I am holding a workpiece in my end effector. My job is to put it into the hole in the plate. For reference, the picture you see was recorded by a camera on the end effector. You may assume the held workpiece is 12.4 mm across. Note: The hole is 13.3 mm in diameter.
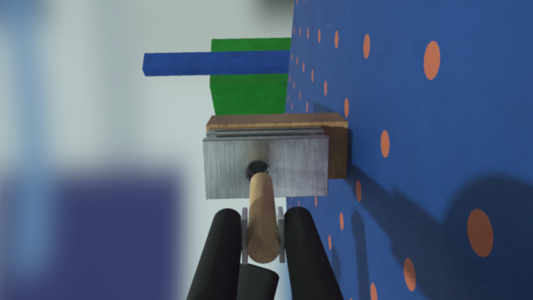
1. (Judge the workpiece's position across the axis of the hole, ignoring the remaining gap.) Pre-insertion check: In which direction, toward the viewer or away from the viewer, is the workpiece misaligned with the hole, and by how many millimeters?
Away from the viewer, 2.0 mm
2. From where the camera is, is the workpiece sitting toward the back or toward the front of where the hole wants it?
back
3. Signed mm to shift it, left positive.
1.7 mm
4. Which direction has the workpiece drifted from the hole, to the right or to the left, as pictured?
It has drifted to the right.
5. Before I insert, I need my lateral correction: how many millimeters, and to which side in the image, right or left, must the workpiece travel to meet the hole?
1.7 mm, left
